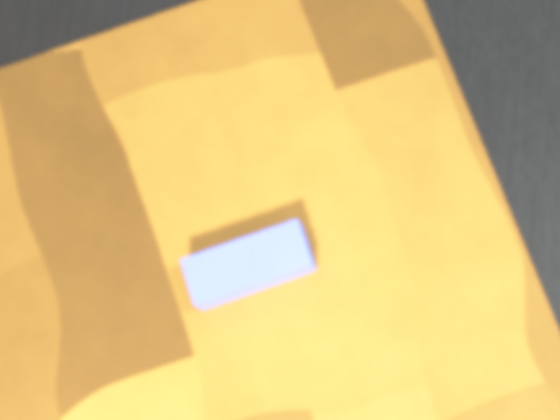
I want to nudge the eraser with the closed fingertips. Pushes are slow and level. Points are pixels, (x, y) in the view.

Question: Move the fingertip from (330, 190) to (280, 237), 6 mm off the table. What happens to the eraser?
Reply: It slides along with almost no turn.
